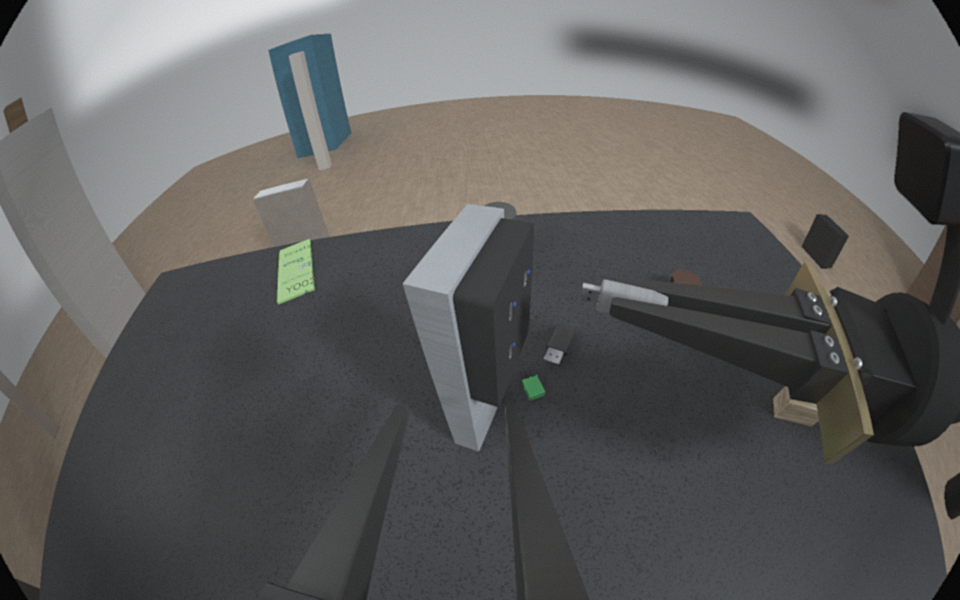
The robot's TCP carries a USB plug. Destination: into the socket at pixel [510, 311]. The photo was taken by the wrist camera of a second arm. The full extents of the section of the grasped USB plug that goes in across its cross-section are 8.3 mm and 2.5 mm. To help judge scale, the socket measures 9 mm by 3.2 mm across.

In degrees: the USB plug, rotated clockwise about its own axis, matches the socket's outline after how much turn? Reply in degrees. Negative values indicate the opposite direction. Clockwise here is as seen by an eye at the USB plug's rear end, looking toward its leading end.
4
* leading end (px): [581, 291]
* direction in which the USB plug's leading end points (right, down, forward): [-0.93, -0.22, 0.30]
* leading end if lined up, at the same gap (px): [573, 326]
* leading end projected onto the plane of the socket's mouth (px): [518, 277]
